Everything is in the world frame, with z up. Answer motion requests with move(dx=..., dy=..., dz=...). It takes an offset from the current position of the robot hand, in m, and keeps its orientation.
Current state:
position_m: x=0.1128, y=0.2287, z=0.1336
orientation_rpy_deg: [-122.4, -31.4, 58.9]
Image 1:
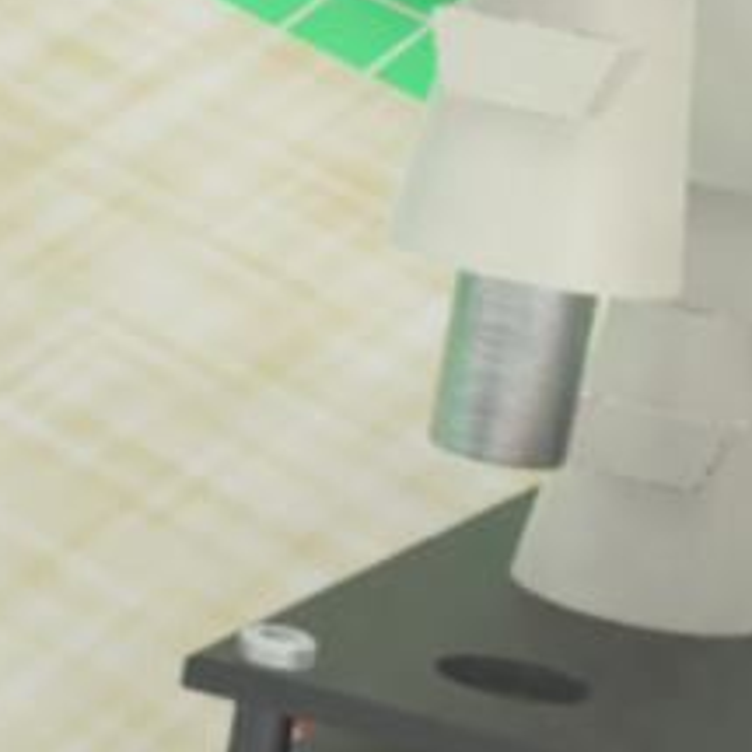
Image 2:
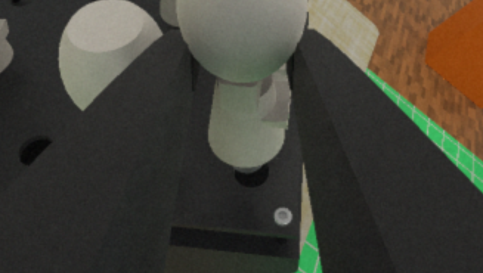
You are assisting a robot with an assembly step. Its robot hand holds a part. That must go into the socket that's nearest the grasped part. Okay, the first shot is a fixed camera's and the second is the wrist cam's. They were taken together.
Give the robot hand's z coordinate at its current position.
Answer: 0.1336 m

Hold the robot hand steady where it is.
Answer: move(dx=0.0000, dy=0.0000, dz=0.0000)
